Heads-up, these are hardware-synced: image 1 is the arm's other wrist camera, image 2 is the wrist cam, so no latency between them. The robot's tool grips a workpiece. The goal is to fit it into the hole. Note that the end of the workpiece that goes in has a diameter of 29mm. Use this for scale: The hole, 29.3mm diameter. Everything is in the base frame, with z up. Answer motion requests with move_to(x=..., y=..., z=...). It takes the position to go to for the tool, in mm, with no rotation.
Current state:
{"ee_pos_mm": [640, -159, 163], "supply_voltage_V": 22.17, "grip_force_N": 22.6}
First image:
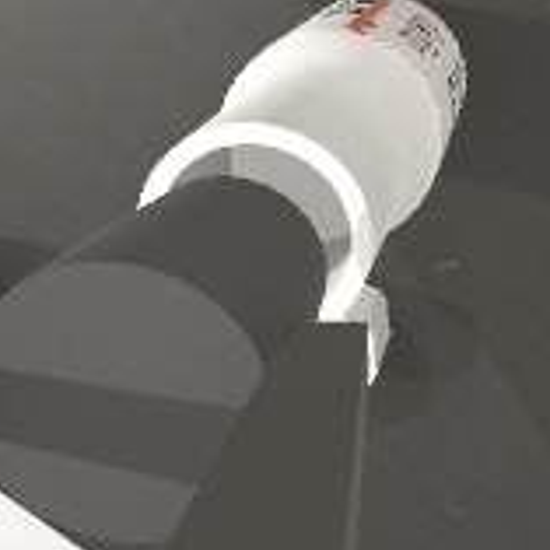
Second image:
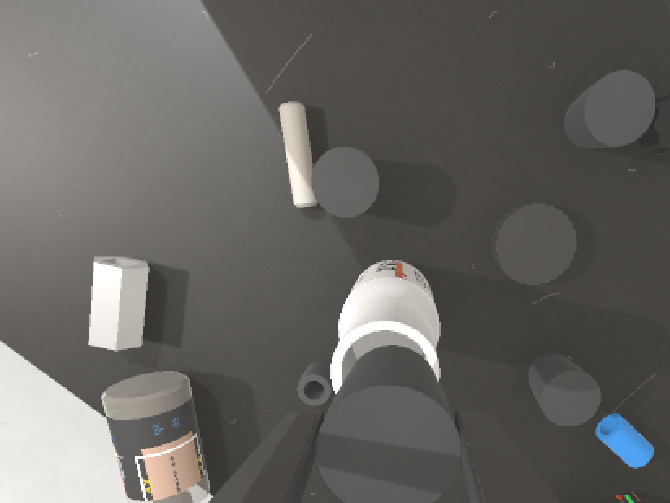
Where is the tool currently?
[640, -159, 163]

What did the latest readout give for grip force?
22.6 N
